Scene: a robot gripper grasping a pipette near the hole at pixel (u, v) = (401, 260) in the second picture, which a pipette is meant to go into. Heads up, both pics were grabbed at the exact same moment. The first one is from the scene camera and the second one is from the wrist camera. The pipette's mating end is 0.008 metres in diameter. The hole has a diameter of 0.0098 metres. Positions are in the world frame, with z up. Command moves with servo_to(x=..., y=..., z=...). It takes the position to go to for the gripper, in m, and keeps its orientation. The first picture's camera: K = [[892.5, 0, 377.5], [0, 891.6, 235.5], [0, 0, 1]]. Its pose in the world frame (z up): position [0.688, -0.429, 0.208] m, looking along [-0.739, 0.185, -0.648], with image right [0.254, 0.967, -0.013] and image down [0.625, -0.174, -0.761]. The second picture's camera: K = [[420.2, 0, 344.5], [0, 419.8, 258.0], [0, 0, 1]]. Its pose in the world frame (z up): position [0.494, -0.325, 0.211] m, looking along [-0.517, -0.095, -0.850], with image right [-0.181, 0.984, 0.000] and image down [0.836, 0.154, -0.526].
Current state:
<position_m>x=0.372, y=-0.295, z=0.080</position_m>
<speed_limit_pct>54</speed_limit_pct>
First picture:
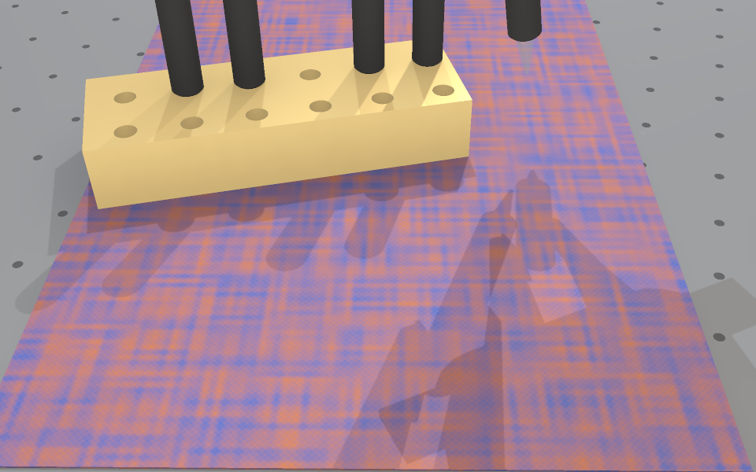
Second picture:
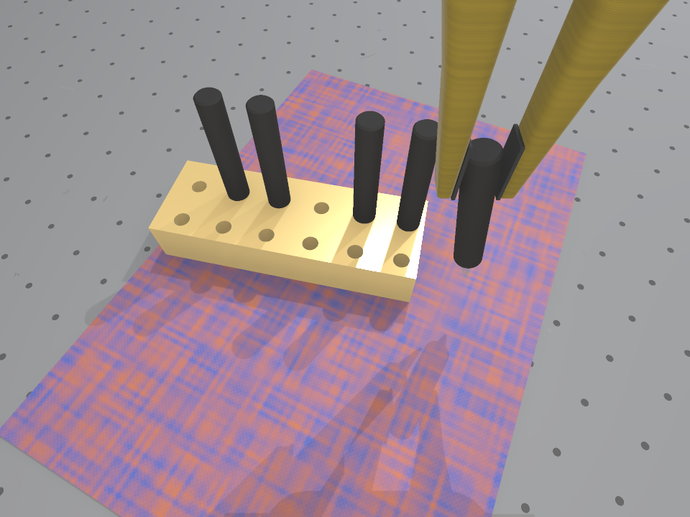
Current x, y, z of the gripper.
x=0.372, y=-0.295, z=0.080
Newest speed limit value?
54%
